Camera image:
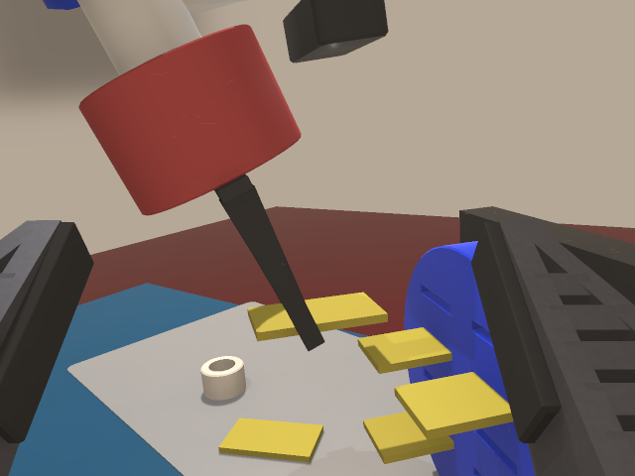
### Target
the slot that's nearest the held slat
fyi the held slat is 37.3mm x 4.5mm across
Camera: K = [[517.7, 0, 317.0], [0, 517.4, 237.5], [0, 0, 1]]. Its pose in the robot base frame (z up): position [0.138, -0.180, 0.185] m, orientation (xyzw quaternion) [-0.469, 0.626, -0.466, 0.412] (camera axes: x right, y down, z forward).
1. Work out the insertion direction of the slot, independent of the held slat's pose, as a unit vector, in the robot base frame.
[0.00, -1.00, 0.00]
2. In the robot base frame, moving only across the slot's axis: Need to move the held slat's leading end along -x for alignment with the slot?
yes
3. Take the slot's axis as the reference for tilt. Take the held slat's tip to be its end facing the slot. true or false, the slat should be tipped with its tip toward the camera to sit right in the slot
true
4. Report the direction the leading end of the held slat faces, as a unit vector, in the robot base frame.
[0.03, -1.00, -0.03]
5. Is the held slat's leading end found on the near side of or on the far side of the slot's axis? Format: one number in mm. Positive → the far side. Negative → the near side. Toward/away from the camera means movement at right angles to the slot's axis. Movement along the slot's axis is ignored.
2
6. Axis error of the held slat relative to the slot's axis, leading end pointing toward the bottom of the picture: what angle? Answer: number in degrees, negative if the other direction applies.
0.8
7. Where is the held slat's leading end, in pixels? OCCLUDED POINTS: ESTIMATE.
[375, 306]
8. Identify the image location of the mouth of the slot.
[434, 298]
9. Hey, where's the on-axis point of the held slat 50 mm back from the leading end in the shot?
[286, 318]
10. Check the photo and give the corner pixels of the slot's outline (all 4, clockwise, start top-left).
[420, 284], [450, 305], [450, 314], [420, 292]
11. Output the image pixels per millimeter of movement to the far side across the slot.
0.7
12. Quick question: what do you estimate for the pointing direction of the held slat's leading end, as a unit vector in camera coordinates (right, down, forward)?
[0.97, -0.10, 0.23]
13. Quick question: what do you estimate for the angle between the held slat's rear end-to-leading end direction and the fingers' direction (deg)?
67.3°
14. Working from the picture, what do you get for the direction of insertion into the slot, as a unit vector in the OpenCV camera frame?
[0.97, -0.12, 0.20]
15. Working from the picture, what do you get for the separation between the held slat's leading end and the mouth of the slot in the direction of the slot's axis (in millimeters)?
34 mm
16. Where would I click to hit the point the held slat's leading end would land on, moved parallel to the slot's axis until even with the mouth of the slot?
[433, 296]
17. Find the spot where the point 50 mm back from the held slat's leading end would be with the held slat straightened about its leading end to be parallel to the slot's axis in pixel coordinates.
[285, 320]
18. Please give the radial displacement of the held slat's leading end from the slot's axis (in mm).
2 mm
